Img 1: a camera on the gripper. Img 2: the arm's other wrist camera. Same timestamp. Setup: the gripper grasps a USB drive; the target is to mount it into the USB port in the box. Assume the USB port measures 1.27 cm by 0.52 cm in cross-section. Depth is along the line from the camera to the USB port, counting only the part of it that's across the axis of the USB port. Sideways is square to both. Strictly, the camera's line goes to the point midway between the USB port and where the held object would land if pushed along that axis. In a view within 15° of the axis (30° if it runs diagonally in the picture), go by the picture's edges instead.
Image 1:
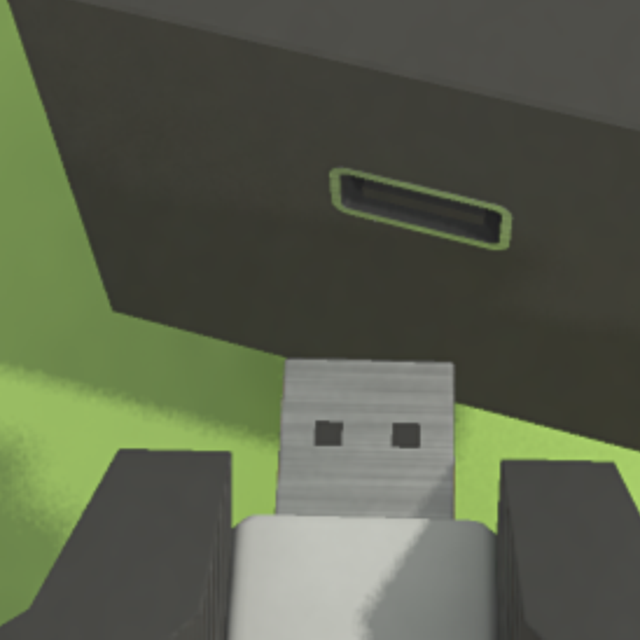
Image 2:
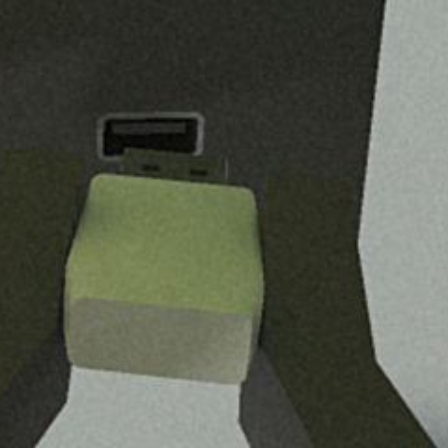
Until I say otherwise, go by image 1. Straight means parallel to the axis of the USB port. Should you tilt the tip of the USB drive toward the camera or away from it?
toward
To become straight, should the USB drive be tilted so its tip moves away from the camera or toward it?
It should be tilted so its tip moves toward the camera.
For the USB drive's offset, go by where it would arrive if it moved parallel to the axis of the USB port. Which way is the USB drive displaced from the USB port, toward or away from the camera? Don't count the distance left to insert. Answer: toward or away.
away
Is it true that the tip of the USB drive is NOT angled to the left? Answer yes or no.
no
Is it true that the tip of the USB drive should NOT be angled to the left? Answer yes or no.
yes
